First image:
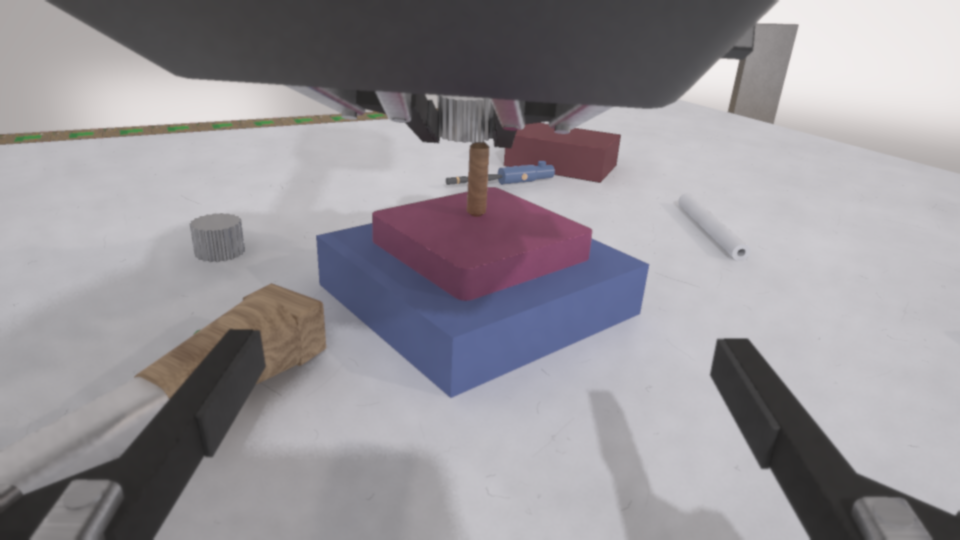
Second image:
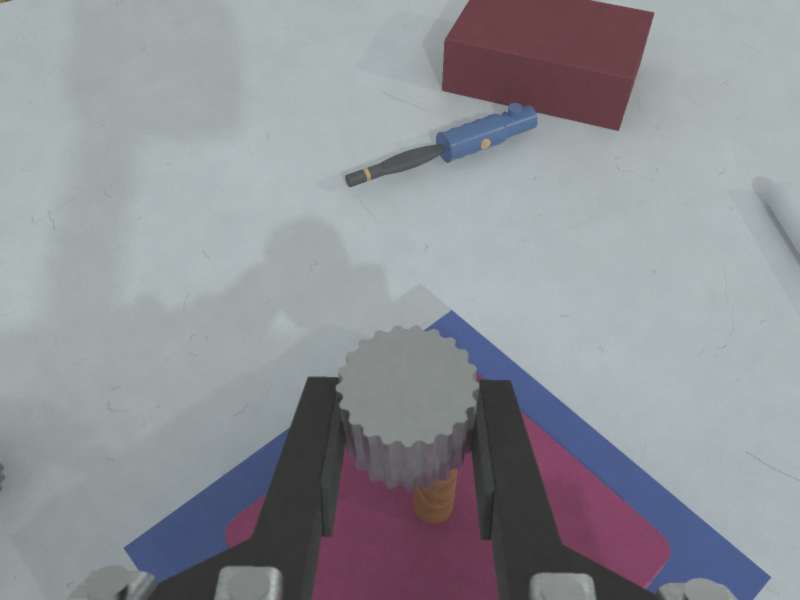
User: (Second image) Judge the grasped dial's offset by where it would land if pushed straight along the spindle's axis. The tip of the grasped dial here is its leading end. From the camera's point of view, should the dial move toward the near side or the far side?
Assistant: Toward the far side.
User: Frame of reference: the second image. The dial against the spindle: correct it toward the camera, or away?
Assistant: away
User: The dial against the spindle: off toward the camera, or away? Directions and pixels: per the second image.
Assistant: toward the camera
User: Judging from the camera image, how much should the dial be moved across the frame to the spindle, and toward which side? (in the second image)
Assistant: 4.9 mm toward the right
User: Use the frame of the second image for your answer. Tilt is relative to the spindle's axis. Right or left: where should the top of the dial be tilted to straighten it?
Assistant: right
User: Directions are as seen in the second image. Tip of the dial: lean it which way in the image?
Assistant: Left
